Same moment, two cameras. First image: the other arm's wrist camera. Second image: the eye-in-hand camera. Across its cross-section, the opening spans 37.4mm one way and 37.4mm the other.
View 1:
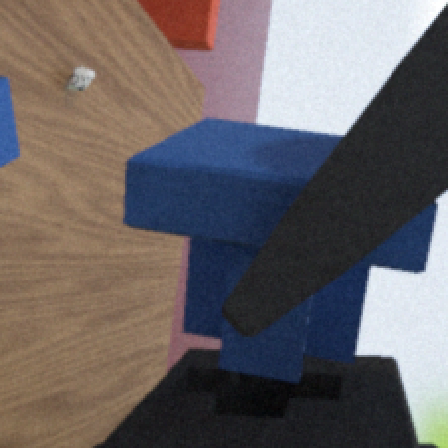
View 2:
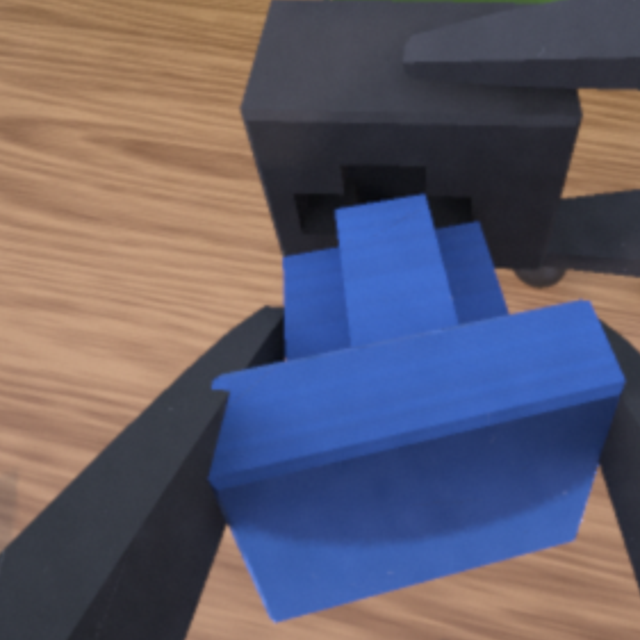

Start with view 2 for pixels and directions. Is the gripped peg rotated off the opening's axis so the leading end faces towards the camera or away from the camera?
away

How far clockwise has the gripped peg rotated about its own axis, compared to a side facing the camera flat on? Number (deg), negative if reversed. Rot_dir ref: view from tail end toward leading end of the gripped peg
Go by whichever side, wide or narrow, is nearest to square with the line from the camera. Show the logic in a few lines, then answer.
Across its leading end, its midline runs from (288, 283) to (477, 247)
Square to the camera, that would run from (289, 287) to (477, 244)
So it's rolled about 4° clockwise
Answer: 4

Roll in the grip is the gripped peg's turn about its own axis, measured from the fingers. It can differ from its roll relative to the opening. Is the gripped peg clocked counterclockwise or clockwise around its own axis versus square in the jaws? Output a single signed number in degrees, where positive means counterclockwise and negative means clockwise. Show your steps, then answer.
Across its leading end, its midline runs from (288, 283) to (477, 247)
Square in the fingers, that would run from (287, 282) to (477, 248)
So it's rolled about 1° counterclockwise
Answer: 1

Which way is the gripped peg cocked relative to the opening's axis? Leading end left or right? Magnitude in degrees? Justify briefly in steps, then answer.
Leading end at (385, 265)
30 mm back along its center line: (414, 430)
If it were straight, that would be at (372, 445)
The difference has a component of 40.1 px right
At about 6.29 px/mm, that's 40.1 / 6.29 = 6.4 mm
Its tail end leans asin(6.4 / 30) = 12° that way, so its leading end points left
Answer: left, 12°

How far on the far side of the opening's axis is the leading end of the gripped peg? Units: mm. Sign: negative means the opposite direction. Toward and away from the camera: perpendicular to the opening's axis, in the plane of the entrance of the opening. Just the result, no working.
-3.5

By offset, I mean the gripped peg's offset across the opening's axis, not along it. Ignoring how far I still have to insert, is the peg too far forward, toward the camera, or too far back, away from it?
It's too far forward.

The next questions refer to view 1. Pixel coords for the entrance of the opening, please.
(258, 382)

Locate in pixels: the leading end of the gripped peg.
(272, 329)

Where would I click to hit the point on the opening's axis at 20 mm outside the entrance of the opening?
(257, 295)

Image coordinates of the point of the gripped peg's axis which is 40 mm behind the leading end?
(293, 157)

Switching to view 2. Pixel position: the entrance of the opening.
(386, 216)

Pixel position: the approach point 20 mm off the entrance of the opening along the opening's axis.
(379, 312)

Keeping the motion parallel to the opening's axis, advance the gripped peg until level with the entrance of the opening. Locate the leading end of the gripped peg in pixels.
(389, 207)

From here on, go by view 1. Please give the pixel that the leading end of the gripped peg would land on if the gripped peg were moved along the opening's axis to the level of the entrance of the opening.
(272, 384)

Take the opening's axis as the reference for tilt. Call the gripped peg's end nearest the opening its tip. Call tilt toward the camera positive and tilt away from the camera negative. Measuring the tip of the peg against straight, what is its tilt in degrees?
-14°
